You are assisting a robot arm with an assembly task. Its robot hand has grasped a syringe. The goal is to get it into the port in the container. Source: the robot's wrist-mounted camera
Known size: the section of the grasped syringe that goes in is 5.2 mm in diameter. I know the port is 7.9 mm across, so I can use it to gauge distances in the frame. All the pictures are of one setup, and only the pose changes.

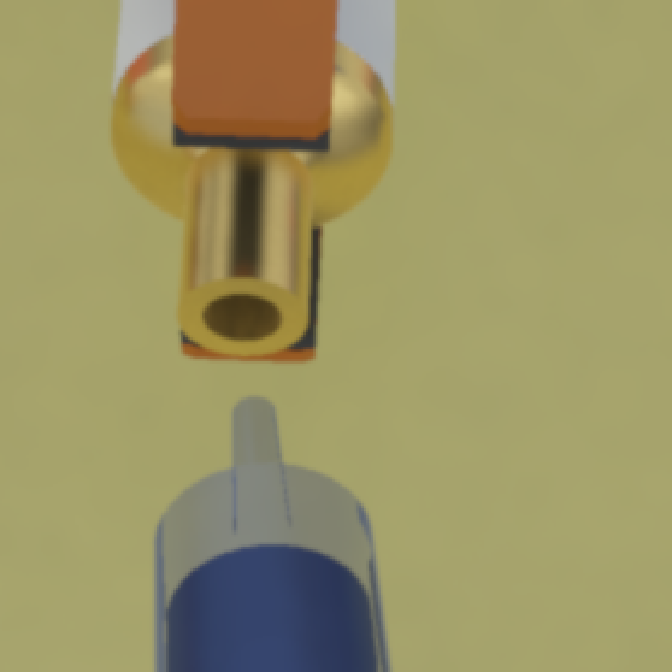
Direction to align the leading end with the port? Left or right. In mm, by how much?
2 mm left

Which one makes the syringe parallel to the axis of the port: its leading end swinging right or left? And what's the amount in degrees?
4° right

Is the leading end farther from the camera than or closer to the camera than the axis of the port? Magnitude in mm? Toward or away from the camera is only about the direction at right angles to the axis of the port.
1 mm farther

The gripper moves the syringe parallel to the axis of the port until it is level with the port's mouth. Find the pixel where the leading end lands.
(258, 323)

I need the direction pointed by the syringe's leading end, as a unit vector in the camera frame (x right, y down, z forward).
[-0.04, -0.68, 0.73]

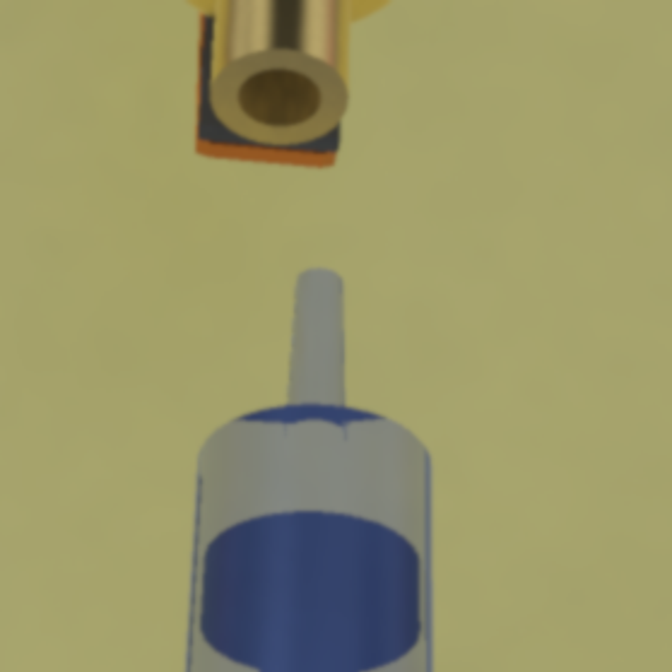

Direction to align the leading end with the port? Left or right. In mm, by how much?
4 mm left

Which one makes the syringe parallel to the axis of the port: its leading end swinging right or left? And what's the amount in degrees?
0°

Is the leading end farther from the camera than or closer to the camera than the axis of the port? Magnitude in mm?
0 mm

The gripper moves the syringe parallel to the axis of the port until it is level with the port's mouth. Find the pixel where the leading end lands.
(324, 100)

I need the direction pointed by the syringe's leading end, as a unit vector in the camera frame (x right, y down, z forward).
[0.04, -0.88, 0.47]

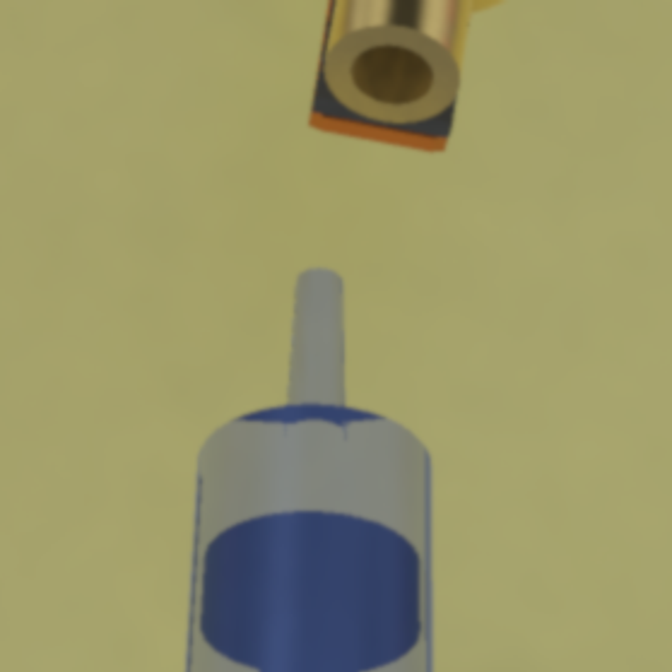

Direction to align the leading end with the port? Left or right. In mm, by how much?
3 mm right

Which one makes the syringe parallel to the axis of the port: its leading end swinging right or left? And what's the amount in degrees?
7° right

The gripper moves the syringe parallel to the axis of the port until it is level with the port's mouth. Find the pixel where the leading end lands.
(358, 69)

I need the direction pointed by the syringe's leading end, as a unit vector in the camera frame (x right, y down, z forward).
[0.04, -0.88, 0.47]

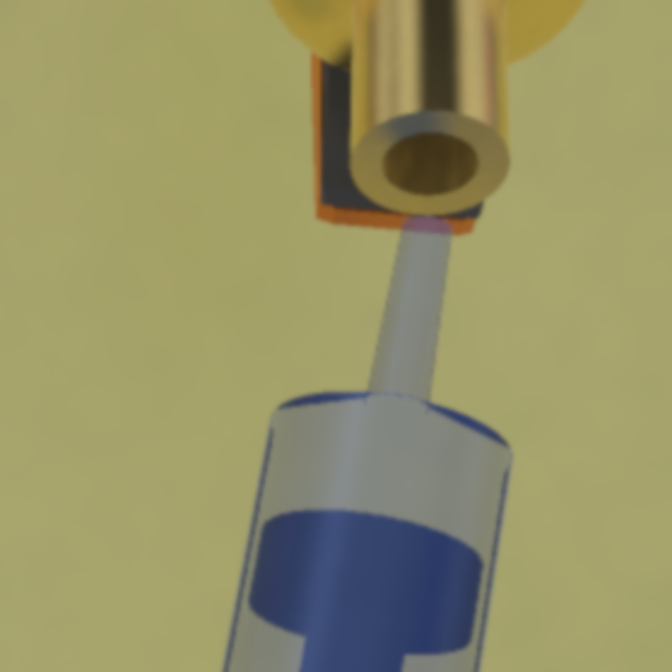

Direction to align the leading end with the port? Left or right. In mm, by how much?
0 mm

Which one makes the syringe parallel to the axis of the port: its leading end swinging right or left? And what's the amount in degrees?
9° left

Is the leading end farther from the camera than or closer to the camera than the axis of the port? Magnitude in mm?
4 mm farther

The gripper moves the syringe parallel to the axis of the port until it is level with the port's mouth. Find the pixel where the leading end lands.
(427, 199)

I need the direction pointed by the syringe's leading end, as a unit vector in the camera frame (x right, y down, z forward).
[0.18, -0.94, 0.28]

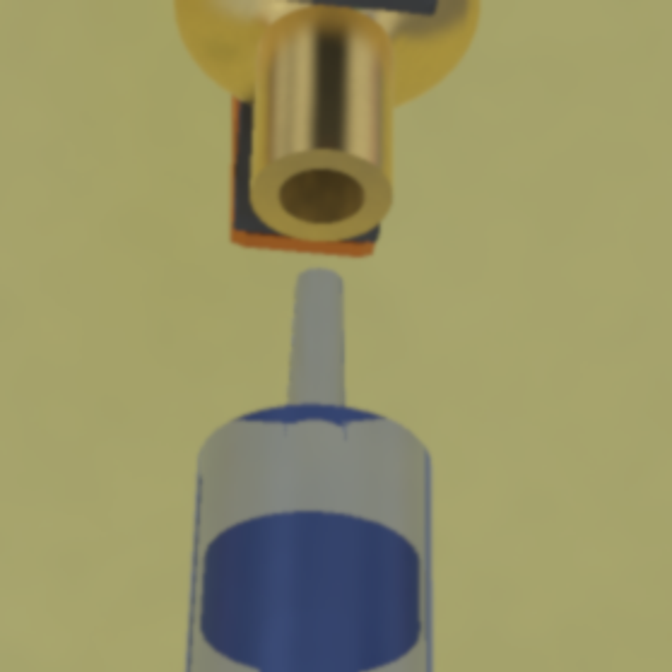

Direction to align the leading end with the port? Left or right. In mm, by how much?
0 mm

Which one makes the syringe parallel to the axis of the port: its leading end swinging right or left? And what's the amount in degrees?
0°

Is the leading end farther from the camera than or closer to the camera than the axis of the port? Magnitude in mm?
0 mm

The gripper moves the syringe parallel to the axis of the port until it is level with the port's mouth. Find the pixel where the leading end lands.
(321, 196)

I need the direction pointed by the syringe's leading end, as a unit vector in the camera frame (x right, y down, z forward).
[0.04, -0.88, 0.47]

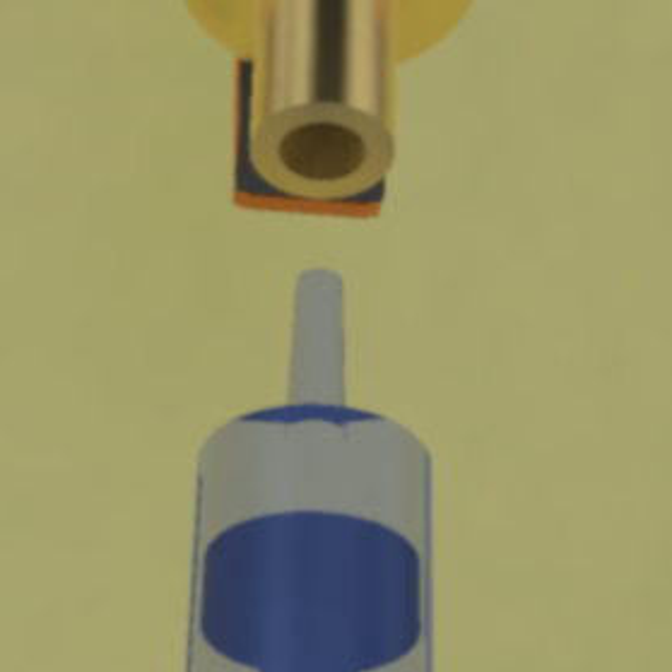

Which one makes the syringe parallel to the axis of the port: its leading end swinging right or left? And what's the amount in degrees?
0°

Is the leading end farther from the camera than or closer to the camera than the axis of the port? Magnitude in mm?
5 mm farther

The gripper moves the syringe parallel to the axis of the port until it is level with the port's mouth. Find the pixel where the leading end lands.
(321, 185)

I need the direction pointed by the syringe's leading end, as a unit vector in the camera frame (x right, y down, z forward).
[0.04, -0.88, 0.47]

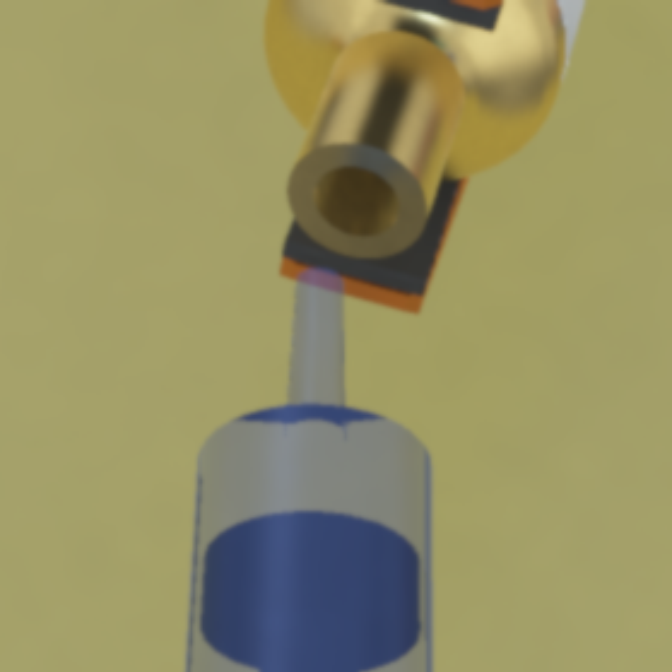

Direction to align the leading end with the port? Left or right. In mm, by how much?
1 mm right

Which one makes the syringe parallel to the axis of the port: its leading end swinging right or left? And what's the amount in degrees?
15° right

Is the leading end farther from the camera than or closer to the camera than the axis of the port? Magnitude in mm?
3 mm farther

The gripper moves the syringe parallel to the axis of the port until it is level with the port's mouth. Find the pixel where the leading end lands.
(341, 222)

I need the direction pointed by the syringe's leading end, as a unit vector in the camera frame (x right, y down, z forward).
[0.04, -0.88, 0.47]

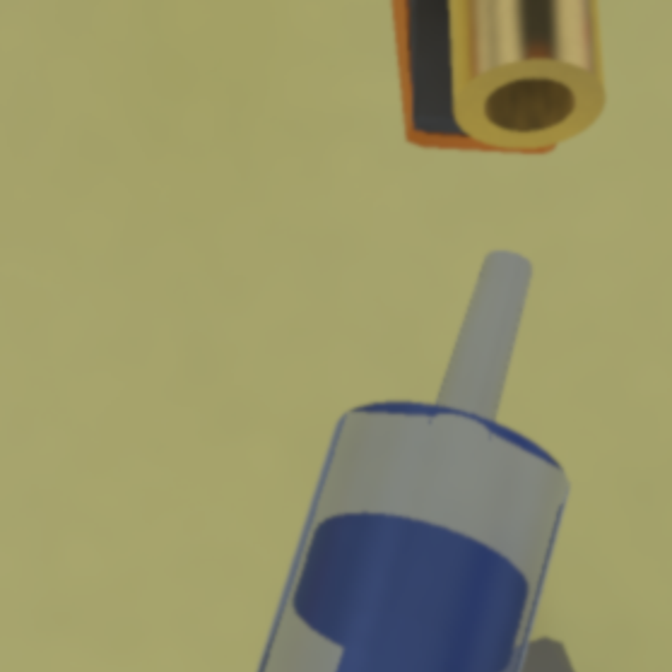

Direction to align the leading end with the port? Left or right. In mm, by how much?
2 mm right

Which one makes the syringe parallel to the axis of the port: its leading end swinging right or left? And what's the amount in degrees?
17° left

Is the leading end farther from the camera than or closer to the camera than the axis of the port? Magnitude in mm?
2 mm farther

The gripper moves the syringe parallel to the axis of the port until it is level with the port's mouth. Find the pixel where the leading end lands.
(501, 119)

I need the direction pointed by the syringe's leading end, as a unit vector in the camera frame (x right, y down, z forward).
[0.29, -0.89, 0.34]
